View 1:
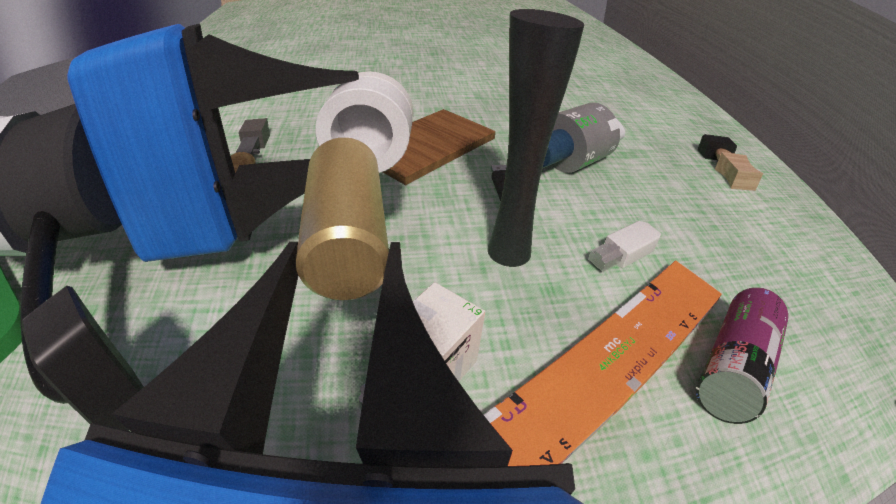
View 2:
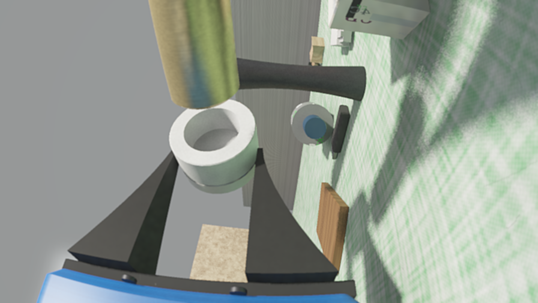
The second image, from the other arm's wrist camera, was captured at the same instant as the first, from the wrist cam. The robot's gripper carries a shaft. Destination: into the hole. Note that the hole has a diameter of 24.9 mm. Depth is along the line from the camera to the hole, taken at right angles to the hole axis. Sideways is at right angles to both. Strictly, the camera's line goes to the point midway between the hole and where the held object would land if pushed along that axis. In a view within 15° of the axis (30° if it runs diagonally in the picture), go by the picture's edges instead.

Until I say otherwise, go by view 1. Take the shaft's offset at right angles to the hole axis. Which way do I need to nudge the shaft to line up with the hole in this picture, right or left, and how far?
Right, 1.5 mm

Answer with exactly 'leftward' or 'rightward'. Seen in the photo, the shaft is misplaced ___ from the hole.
leftward

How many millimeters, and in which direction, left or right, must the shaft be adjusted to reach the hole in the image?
1.5 mm, right

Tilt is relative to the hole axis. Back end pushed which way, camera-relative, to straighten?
Away from the camera.

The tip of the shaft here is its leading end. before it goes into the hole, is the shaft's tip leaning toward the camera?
no

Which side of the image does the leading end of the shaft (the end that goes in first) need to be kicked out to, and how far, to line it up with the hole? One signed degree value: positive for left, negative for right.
-10°

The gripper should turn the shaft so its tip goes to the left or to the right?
So the tip goes to the right.

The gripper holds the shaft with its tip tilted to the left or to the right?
The tip is tilted to the left.

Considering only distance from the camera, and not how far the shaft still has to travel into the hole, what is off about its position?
It is too far from the camera

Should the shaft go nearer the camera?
Yes

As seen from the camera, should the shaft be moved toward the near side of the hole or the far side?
near
